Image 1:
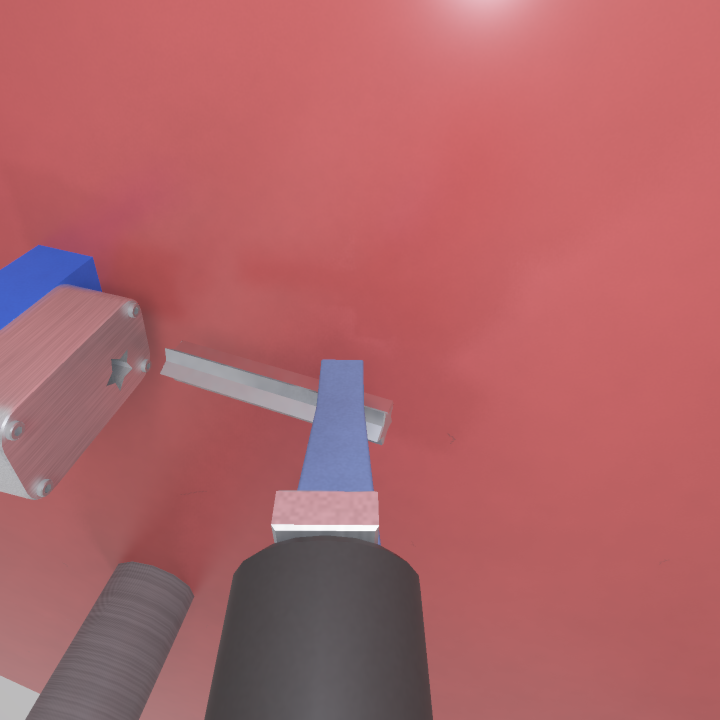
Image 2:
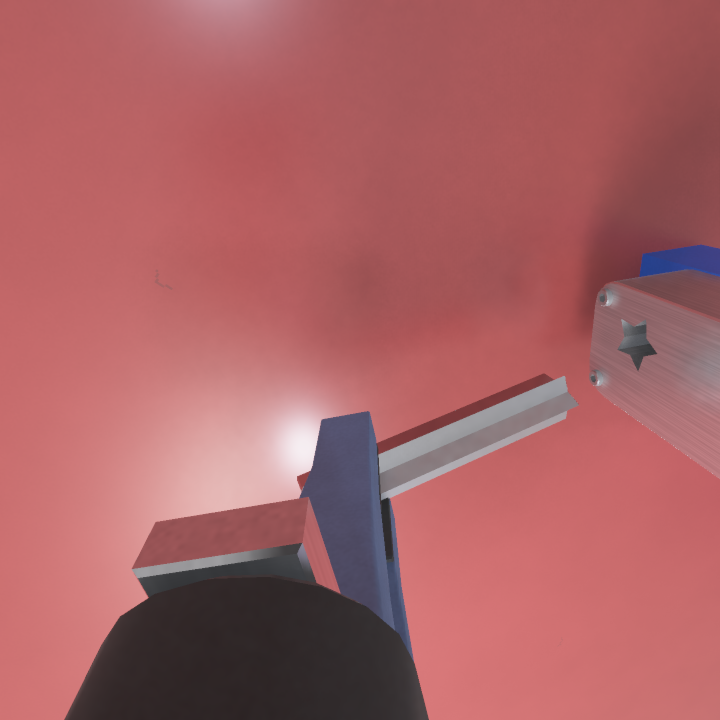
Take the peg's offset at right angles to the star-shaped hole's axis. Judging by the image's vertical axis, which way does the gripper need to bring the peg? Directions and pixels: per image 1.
Down
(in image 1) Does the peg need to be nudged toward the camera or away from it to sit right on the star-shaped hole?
Away from it
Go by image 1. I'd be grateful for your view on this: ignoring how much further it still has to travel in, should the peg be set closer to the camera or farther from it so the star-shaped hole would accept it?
farther
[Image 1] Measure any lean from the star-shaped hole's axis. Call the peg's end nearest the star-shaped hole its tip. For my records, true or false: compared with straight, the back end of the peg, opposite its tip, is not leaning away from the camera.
True
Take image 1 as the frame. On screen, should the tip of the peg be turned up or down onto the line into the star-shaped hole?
down
